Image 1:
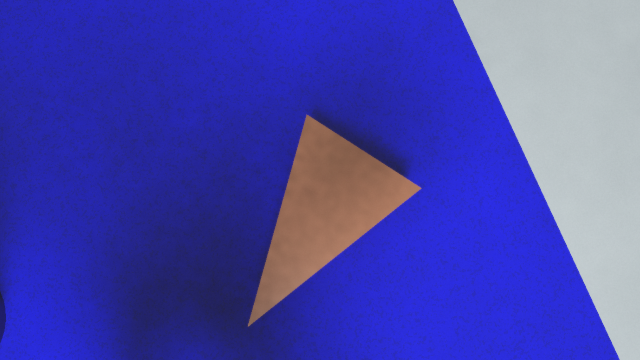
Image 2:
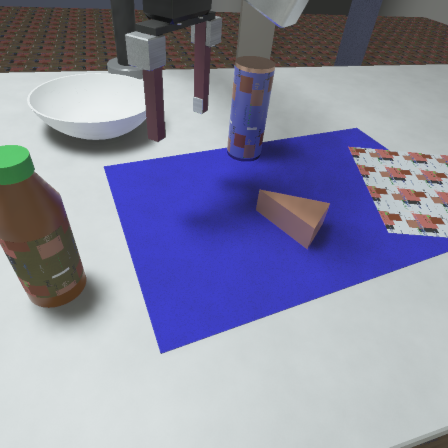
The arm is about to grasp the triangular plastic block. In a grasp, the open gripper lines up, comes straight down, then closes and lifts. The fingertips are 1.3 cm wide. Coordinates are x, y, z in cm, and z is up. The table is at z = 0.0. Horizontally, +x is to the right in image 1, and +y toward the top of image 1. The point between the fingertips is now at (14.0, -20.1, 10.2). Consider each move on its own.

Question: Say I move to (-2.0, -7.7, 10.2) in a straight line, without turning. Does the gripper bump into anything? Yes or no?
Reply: Yes

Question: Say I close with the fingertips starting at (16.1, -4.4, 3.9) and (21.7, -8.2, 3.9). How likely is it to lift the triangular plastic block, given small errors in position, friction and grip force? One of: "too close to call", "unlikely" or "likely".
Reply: unlikely

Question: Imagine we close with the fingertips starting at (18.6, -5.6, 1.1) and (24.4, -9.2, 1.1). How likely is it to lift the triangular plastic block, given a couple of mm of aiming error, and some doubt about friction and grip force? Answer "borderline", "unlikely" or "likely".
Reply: unlikely

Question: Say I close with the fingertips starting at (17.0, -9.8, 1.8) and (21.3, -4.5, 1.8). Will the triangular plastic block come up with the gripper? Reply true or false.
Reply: false

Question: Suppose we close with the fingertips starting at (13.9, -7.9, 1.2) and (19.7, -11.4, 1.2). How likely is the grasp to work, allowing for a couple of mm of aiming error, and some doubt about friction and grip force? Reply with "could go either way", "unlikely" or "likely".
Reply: likely

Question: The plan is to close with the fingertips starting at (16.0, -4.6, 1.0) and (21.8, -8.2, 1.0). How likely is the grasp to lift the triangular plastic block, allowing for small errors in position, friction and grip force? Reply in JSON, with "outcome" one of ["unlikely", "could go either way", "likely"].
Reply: {"outcome": "likely"}

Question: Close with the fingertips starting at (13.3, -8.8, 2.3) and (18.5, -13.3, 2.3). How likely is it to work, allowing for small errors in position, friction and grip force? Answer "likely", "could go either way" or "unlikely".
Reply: could go either way
